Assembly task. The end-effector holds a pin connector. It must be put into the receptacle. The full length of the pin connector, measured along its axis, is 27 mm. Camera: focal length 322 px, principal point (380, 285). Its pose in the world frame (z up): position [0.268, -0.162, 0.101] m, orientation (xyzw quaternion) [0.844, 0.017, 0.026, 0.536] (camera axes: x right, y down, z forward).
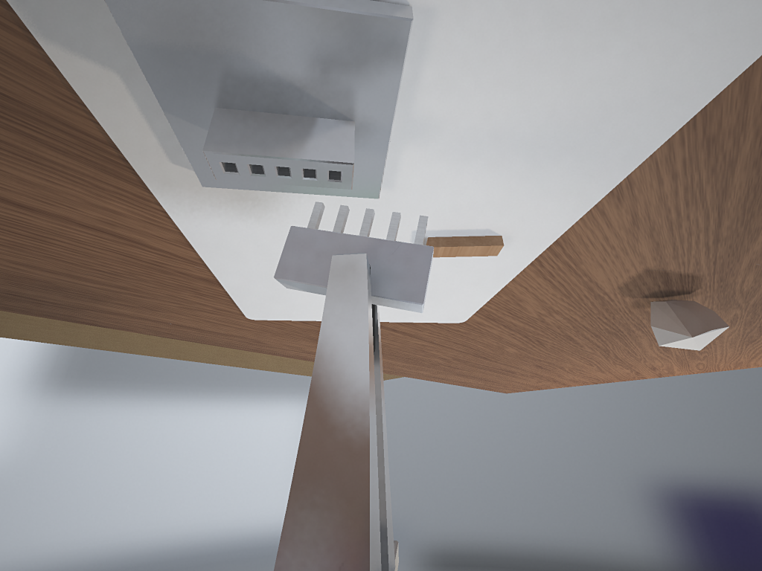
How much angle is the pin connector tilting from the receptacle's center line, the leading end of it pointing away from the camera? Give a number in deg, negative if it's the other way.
-10
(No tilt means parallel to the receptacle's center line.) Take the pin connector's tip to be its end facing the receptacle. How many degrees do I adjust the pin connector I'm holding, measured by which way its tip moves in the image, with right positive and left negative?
-12°
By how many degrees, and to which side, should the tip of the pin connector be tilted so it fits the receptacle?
12° to the left
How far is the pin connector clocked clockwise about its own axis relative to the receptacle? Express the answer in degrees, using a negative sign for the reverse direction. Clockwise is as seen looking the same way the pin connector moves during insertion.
-13
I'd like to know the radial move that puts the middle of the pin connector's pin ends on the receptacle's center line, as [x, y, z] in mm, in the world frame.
[-27.2, -0.3, 0.0]
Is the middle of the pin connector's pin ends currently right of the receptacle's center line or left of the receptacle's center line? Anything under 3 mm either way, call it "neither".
right
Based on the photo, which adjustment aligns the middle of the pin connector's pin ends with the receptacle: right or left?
left
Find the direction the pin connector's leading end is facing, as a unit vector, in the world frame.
[0.23, 0.14, -0.96]
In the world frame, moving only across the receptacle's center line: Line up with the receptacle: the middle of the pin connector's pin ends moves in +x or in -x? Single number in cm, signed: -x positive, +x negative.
2.72
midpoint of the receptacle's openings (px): (283, 172)
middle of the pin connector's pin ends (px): (370, 210)
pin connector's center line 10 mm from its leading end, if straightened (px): (371, 239)
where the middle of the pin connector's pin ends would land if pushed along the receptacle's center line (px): (370, 173)
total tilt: 16°
